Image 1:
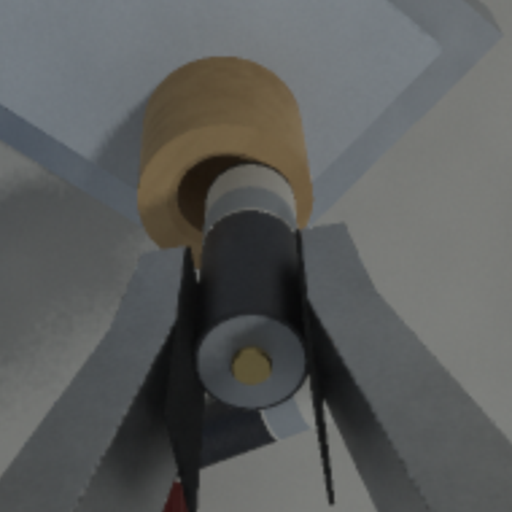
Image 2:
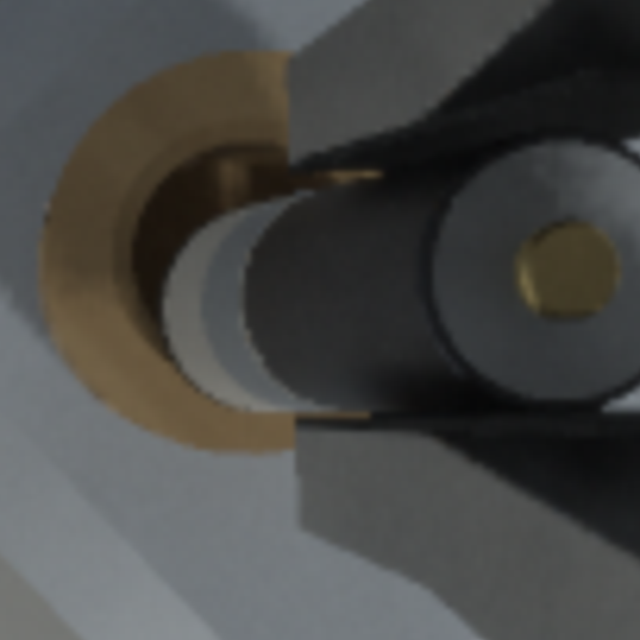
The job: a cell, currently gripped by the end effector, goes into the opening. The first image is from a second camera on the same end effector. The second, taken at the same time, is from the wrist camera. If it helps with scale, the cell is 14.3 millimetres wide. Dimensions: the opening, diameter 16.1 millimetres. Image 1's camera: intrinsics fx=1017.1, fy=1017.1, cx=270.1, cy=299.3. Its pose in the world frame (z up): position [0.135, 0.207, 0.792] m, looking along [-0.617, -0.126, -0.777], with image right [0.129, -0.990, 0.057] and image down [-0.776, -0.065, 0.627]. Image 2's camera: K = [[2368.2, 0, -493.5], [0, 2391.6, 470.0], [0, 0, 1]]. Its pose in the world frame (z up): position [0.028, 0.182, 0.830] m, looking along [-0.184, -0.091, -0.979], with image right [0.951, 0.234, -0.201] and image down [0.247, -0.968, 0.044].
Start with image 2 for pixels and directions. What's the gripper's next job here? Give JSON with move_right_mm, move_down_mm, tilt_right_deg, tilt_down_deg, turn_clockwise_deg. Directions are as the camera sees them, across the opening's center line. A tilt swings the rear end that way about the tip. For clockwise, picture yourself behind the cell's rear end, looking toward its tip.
{"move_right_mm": -0.5, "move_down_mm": -4.1, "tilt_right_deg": -11, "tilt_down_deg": 1, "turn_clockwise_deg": 0}
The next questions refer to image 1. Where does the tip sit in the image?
(250, 201)
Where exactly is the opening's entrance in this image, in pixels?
(225, 202)
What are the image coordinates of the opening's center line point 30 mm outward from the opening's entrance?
(230, 319)
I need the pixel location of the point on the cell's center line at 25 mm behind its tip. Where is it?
(250, 269)
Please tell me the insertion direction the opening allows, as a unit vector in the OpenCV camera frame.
[-0.06, -0.63, 0.78]
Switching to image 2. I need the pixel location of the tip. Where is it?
(256, 310)
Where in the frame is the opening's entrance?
(248, 252)
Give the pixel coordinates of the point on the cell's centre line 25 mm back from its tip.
(382, 294)
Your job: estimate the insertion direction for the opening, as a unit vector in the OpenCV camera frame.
[0.20, -0.04, 0.98]
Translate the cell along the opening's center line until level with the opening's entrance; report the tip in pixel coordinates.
(254, 310)
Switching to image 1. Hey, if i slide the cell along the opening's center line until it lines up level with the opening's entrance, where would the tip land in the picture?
(250, 197)
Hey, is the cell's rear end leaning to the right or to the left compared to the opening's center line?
left
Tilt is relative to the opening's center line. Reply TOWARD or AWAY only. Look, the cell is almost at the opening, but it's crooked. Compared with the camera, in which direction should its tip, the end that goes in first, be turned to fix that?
TOWARD
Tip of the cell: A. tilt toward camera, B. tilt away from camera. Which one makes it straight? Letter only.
A
